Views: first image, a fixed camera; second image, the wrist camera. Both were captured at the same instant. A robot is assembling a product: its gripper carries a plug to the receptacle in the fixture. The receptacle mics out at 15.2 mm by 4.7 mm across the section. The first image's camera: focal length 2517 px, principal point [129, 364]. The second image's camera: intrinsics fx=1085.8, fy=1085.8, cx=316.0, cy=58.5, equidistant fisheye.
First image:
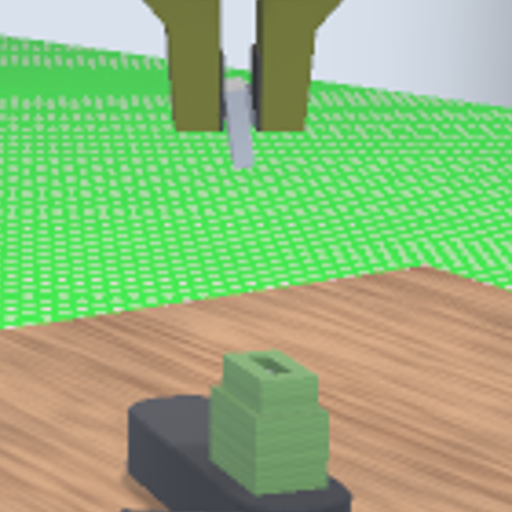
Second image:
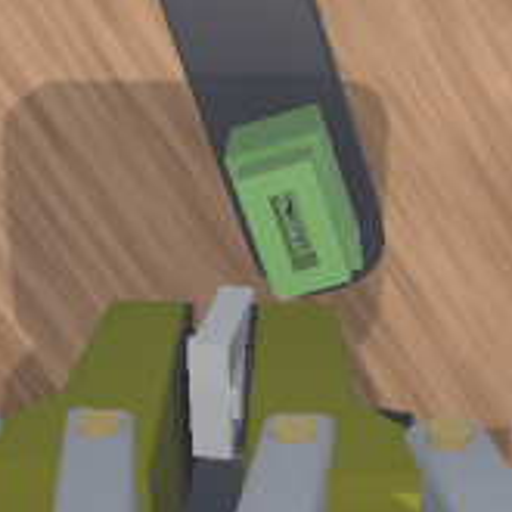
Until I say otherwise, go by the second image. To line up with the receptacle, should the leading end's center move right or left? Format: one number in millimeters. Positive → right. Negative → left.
7.2

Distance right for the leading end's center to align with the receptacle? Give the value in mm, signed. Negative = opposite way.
7.2

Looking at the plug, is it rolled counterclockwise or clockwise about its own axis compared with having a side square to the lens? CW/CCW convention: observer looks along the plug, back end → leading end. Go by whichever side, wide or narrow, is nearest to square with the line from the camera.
counterclockwise

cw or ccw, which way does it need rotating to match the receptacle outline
ccw

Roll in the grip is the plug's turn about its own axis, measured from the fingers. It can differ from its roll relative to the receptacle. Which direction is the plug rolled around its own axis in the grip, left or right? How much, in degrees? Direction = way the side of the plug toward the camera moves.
0 degrees

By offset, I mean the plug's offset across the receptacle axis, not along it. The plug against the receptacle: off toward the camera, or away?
toward the camera

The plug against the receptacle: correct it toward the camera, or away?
away

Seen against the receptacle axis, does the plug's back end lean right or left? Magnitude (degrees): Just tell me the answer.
left, 8 degrees

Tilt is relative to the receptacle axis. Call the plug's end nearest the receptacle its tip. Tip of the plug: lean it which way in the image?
Left

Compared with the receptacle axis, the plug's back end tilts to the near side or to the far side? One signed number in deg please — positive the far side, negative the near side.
1
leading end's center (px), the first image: [242, 161]
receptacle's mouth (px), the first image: [270, 364]
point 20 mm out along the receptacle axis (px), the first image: [272, 279]
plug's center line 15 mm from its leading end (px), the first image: [234, 96]
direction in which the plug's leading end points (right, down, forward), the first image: [0.14, 0.95, 0.27]
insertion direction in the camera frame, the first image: [-0.01, 0.96, 0.27]
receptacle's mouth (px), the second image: [294, 232]
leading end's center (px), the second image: [239, 334]
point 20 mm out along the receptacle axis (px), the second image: [292, 281]
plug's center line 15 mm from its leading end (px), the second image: [214, 391]
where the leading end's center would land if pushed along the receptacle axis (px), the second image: [255, 207]
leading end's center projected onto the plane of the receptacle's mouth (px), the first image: [238, 359]

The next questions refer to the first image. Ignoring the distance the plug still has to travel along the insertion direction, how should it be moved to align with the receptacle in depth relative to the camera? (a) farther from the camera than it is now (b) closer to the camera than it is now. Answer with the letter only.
b

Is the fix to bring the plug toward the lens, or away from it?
Toward the lens, 4.0 mm.

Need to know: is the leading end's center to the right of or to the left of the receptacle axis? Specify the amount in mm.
left, 7.2 mm

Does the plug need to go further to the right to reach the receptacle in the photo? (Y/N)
Y
